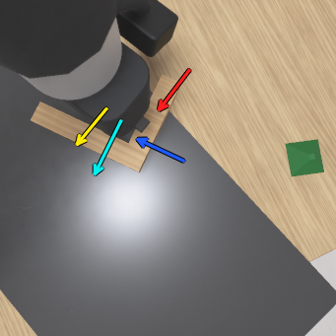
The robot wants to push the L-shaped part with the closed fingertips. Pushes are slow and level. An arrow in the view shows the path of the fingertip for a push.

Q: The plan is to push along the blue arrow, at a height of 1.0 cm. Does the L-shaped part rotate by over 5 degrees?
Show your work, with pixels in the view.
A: The push goes from [183, 160] to [137, 139].
In the view, it goes mostly left.
The center of mass is at [116, 129].
The push's line passes through the center of mass.
Pushing left, through the center of mass, slides it with almost no turn.
Answer: No.
